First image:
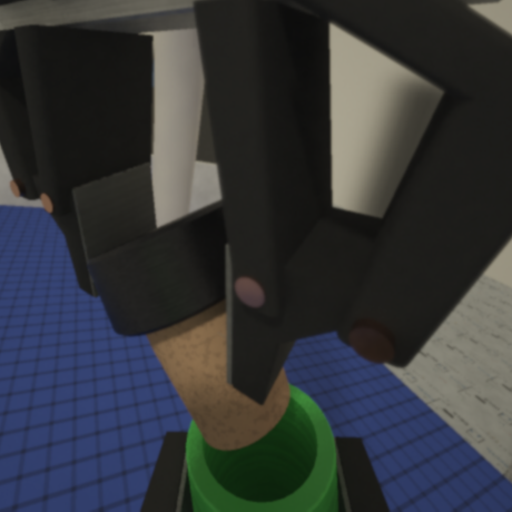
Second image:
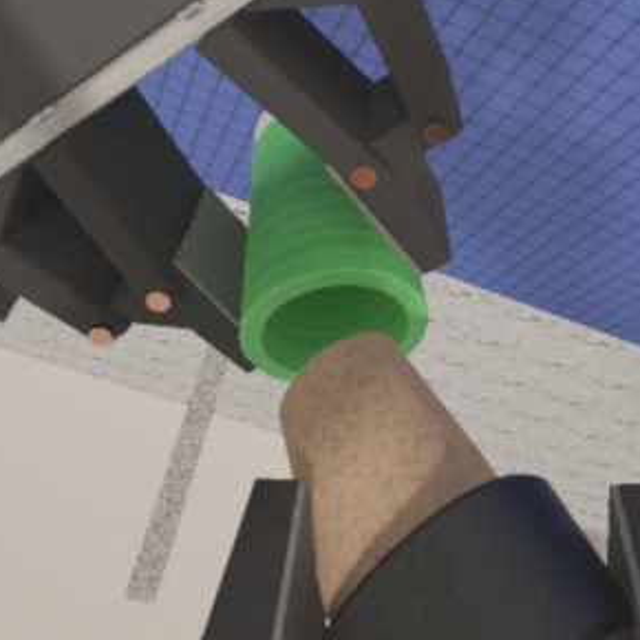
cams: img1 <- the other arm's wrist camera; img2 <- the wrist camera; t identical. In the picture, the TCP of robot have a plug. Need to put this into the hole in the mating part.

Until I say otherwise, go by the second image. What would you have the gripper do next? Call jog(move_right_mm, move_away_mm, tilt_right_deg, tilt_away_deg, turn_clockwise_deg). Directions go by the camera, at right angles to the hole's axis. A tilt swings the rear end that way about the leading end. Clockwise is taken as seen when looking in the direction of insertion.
jog(-0.2, 3.5, -21, 4, 0)

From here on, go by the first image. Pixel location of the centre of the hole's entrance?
(258, 433)

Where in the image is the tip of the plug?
(245, 405)

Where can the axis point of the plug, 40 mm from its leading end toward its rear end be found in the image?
(176, 245)

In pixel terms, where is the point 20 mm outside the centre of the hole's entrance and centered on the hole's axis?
(251, 361)

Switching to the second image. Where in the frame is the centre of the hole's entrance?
(336, 332)

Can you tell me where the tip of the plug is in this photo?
(340, 384)

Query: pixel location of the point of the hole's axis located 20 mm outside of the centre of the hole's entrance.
(344, 457)

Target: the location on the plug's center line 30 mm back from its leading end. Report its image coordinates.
(441, 593)

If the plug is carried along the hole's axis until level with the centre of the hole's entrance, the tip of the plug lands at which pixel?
(336, 321)

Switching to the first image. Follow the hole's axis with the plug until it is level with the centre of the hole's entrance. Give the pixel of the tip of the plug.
(249, 445)
